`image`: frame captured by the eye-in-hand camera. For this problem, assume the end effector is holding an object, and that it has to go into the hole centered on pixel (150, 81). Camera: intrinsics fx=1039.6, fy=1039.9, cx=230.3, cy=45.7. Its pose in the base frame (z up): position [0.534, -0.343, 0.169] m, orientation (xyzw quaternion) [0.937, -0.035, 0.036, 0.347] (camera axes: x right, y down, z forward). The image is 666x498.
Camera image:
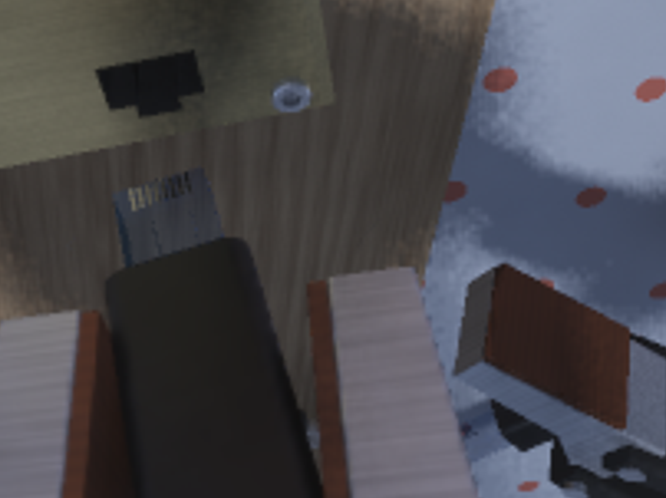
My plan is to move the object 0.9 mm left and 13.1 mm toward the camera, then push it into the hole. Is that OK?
Not yet. Swing the object's back end 7° left and 4° away from the camera, pivoting on its leading end. Then make that move, and guide it straight in.
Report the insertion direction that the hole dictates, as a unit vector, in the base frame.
[0.00, 0.00, -1.00]
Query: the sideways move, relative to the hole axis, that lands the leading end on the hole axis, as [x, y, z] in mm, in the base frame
[-0.2, 13.1, 0.0]
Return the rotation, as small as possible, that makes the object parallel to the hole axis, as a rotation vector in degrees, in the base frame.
[3, -7, 0]
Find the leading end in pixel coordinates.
(164, 196)
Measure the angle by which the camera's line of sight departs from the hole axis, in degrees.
42
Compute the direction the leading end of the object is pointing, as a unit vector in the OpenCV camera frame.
[-0.21, -0.59, 0.78]
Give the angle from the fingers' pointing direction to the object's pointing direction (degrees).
13
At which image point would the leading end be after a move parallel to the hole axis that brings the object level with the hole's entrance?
(161, 155)
